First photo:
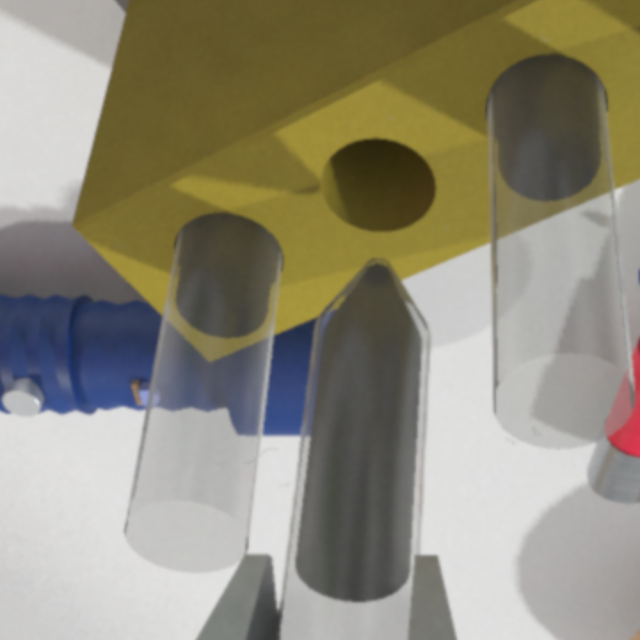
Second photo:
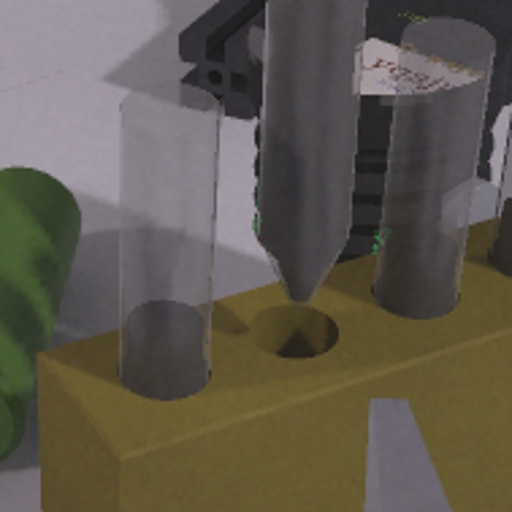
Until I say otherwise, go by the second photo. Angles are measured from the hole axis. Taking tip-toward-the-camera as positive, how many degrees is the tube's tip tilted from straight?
3 degrees
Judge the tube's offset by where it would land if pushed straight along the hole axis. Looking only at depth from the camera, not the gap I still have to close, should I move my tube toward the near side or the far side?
Toward the far side.
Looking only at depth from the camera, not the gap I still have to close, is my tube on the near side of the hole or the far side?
It's on the near side.
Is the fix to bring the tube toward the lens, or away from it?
Away from the lens, 4.8 mm.
